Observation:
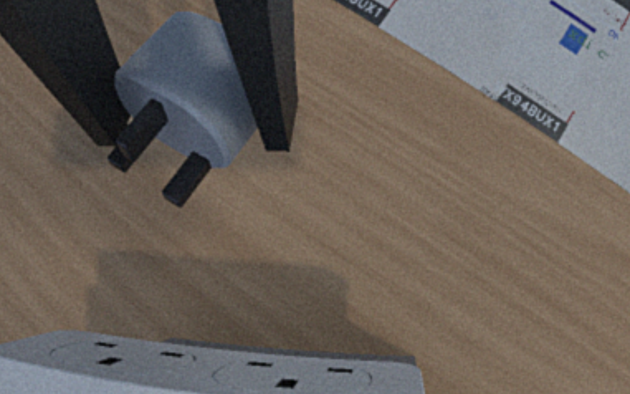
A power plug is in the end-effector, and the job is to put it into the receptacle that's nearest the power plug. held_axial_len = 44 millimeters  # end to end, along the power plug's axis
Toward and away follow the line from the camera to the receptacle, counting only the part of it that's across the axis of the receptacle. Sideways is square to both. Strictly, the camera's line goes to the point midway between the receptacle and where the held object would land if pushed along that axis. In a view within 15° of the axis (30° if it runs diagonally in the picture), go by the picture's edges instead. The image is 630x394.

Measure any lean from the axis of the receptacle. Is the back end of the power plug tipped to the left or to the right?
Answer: right
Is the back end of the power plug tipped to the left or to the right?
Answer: right
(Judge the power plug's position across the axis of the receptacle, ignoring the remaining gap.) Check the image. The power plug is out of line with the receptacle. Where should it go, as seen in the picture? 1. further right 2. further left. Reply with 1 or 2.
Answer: 2
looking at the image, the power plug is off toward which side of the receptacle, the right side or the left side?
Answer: the right side
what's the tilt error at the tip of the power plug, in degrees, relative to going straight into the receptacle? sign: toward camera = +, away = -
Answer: +10°
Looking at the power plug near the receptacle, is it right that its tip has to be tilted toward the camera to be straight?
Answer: No
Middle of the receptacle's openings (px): (122, 355)
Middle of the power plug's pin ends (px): (132, 166)
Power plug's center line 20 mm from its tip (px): (176, 113)
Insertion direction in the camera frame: [-0.04, 0.99, -0.10]
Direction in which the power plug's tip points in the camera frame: [-0.44, 0.76, -0.48]
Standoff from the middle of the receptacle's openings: 51.3 mm
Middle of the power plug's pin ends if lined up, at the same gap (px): (129, 166)
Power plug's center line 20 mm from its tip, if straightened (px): (140, 94)
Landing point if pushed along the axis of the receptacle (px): (125, 355)
